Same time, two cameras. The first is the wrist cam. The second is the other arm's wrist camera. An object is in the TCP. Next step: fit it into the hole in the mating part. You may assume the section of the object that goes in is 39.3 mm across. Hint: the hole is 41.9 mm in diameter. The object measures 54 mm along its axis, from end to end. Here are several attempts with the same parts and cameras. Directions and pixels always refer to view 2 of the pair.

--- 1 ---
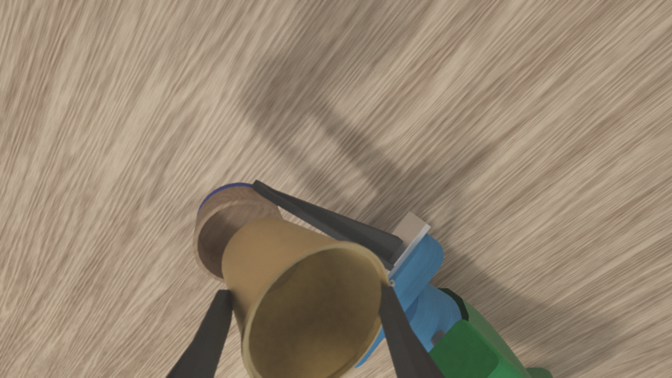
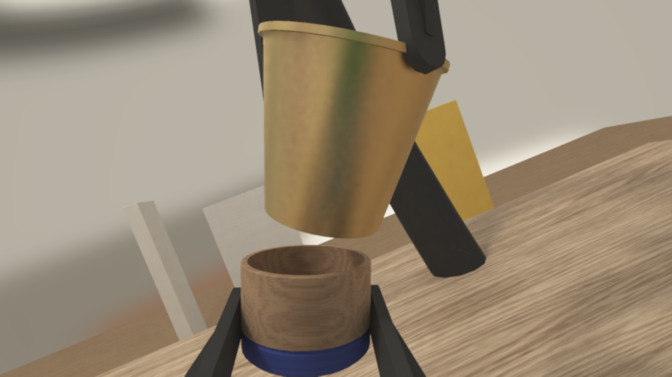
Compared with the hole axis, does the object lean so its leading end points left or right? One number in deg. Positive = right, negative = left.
-10
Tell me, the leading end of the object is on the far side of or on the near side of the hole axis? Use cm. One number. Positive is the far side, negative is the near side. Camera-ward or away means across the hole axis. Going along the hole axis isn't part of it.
-0.70
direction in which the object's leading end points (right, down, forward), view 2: [-0.19, 0.95, 0.25]

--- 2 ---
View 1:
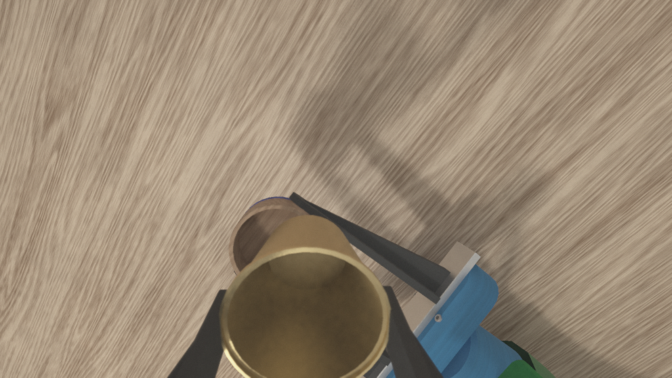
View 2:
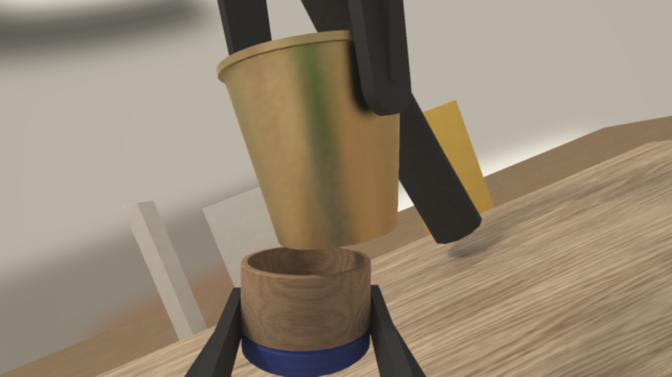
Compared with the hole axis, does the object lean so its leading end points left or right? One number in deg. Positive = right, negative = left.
9
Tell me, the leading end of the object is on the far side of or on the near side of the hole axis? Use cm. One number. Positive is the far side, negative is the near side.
-1.14
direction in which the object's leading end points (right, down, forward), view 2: [0.15, 0.98, 0.13]

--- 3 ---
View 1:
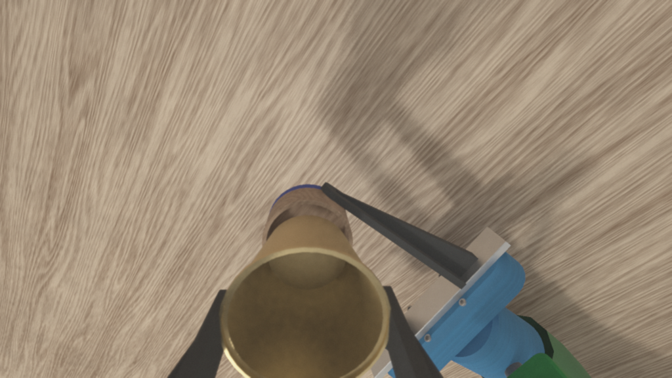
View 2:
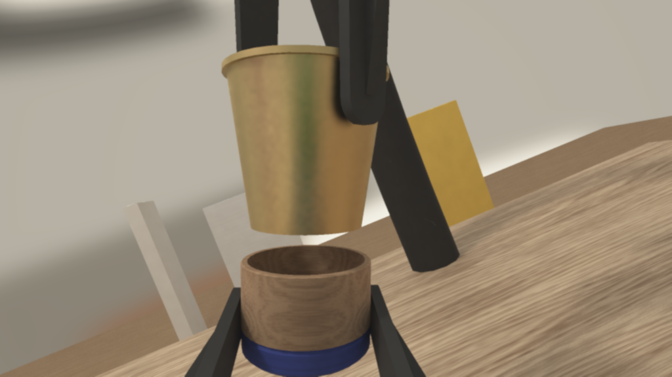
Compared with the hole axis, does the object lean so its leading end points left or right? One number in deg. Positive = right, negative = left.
0
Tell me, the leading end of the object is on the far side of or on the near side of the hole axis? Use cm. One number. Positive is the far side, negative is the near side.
0.00
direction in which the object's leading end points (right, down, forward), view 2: [-0.01, 1.00, 0.06]
